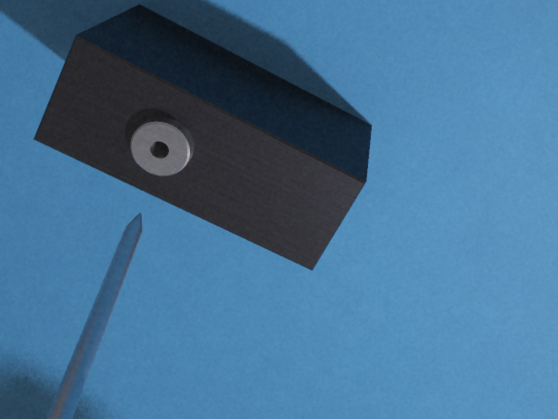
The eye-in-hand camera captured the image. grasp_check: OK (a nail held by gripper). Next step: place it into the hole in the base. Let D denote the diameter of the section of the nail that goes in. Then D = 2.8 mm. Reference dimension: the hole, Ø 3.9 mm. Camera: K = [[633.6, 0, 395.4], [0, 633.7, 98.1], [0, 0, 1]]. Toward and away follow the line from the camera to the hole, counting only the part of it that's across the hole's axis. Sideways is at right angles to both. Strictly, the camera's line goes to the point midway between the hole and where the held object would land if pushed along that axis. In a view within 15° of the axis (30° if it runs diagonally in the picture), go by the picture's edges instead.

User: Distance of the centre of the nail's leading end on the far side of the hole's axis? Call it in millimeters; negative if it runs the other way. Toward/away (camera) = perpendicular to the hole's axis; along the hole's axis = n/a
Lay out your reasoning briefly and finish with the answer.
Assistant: Tip at [140, 213], hole at [159, 149]
Gap along the axis ≈ 27.0 mm
Pushed straight in, it lands at [189, 149]
Its miss has a component of 18.3 px toward the camera
Scale that way ≈ 4.3 px/mm
Offset = 18.3 / 4.3 = 4.3 mm
Final answer: -4.3

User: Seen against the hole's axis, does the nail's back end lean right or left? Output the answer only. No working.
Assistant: Right

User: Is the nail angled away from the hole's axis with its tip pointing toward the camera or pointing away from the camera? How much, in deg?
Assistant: Toward, 5°
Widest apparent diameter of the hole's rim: 19 px
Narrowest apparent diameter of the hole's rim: 16 px
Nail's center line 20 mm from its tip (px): [103, 307]
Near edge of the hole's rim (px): [164, 143]
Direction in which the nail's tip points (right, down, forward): [-0.08, -0.51, 0.86]
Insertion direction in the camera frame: [0.00, -0.33, 0.95]
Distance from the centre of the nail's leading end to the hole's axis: 6.3 mm
